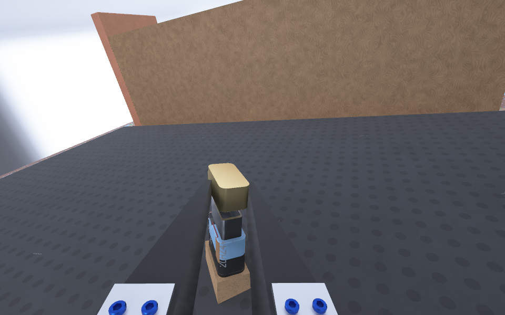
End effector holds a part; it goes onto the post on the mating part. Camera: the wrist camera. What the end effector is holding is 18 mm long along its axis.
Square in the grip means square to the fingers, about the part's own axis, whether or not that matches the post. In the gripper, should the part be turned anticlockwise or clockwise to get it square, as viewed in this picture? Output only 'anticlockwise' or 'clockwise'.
clockwise
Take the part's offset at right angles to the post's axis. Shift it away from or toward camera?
Away
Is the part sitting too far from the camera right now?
No
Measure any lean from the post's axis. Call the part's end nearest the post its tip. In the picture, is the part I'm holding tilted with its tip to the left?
Yes
